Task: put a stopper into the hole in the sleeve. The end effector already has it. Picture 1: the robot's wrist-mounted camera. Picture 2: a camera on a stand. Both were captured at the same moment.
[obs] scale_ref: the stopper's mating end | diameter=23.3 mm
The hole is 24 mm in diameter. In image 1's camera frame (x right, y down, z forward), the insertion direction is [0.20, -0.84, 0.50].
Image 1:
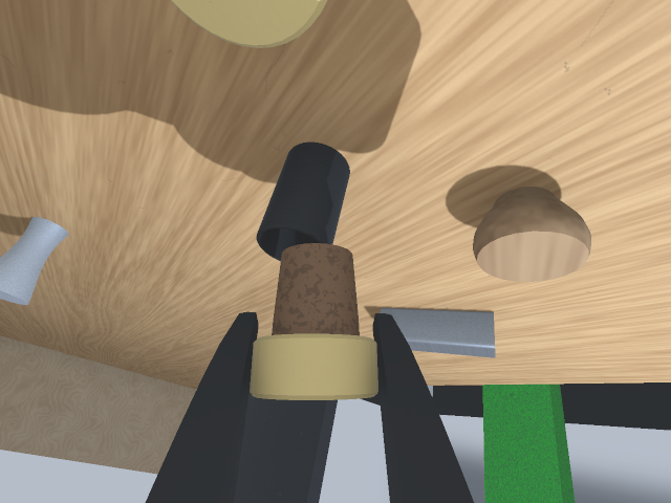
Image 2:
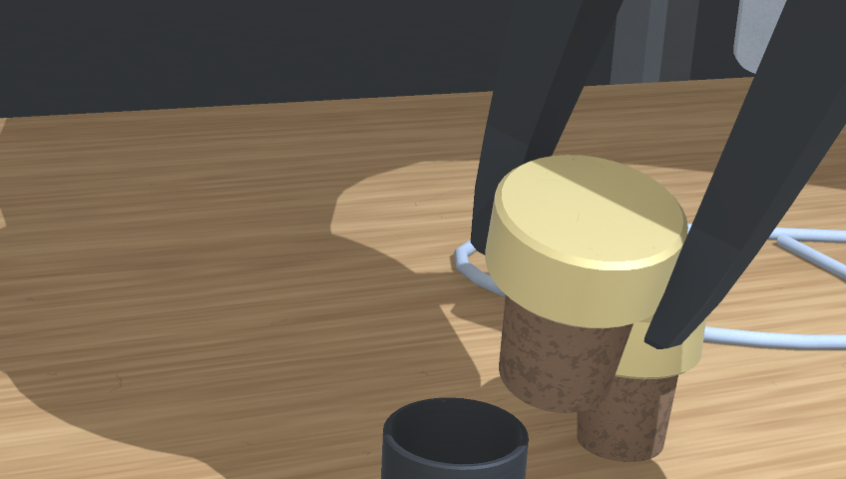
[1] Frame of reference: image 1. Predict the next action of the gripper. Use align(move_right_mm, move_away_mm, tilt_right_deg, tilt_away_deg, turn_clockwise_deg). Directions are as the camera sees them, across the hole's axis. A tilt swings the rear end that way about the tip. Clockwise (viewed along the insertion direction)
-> align(-8.1, 17.0, -13, -9, 0)
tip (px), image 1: [317, 255]
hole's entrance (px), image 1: [292, 248]
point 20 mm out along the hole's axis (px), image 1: [276, 301]
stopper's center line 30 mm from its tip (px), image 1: [315, 363]
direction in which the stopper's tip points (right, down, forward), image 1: [0.00, -0.94, 0.33]
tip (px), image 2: [554, 373]
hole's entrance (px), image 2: [455, 430]
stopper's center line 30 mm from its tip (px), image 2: [584, 242]
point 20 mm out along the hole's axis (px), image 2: [462, 329]
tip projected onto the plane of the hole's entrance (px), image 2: [550, 418]
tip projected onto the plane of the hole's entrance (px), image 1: [324, 230]

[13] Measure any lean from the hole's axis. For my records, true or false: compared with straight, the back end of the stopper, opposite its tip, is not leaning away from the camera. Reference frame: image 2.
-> True

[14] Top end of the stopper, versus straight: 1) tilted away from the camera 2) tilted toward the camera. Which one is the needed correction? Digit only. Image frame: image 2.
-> 1
